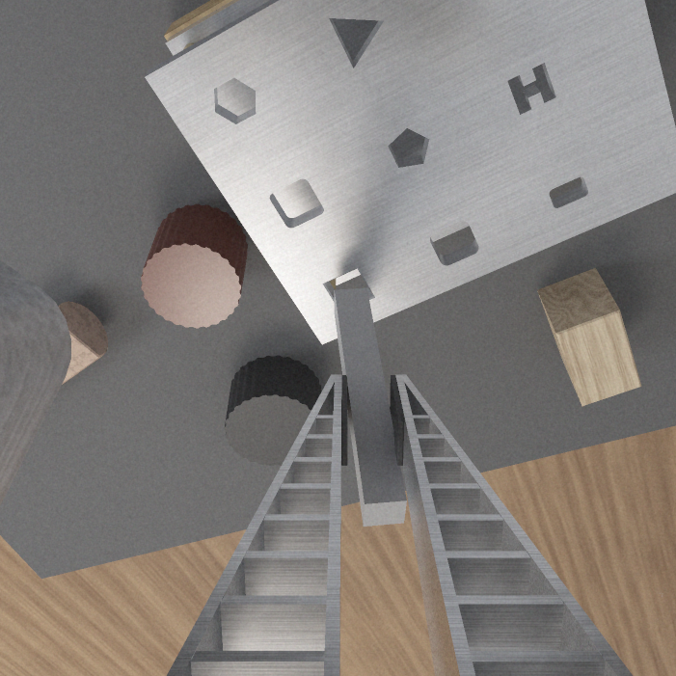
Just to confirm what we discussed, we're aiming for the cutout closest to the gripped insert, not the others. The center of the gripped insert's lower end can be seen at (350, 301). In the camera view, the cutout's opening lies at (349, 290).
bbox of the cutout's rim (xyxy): [324, 269, 373, 311]
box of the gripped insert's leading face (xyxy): [334, 287, 367, 313]
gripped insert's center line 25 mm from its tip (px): (360, 362)
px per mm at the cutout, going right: 3.3
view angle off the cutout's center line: 32°
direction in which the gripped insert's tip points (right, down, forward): [-0.10, -0.72, 0.69]
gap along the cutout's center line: 5.9 mm
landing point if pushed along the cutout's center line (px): (349, 290)
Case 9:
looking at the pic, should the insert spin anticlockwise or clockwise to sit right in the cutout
anticlockwise
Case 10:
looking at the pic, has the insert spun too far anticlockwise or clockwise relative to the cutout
clockwise
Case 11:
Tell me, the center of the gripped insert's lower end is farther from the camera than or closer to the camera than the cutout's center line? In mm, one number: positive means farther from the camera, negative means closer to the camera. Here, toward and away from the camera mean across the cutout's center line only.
-0.1
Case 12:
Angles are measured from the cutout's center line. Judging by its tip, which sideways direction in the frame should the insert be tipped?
Right
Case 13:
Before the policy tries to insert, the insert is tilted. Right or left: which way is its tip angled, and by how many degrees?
Left, 4 degrees
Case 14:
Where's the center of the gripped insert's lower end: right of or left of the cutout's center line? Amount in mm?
0.2 mm right
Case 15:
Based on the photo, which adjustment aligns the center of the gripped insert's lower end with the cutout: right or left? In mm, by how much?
0.2 mm left
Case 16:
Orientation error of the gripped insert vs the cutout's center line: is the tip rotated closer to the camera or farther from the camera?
closer
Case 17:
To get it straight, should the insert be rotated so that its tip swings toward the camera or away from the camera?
Away from the camera
